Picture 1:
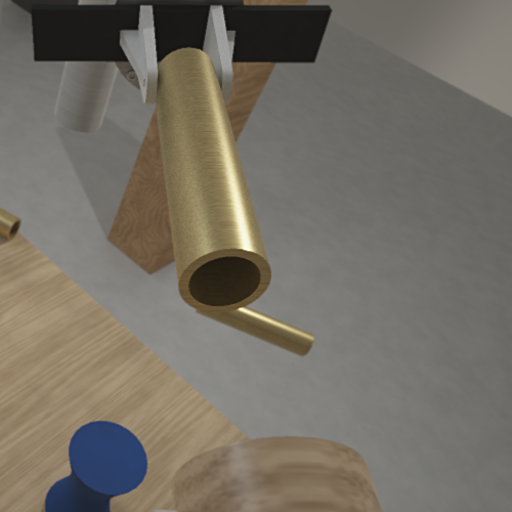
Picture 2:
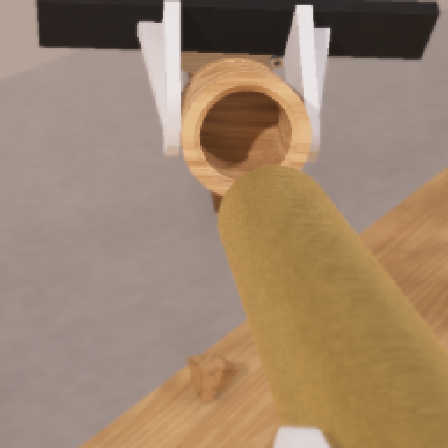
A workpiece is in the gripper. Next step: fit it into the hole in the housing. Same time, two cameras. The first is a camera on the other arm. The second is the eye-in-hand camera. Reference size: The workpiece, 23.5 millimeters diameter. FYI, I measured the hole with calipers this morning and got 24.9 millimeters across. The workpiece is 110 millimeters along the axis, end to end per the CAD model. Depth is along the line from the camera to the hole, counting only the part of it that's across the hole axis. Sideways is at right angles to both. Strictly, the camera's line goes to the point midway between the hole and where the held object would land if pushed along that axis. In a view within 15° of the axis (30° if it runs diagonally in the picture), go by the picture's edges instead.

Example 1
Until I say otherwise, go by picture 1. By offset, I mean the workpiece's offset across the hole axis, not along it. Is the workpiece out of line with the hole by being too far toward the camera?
No
